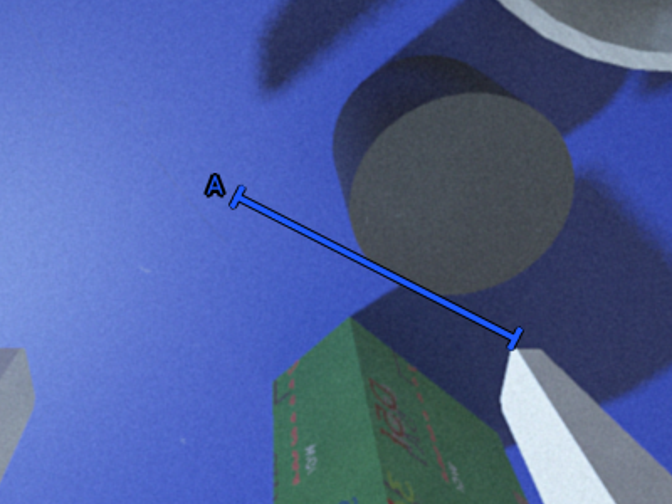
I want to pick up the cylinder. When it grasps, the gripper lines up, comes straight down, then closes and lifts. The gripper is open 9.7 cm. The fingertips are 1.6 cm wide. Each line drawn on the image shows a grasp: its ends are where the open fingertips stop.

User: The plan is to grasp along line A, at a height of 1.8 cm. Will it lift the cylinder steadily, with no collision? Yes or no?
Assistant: No
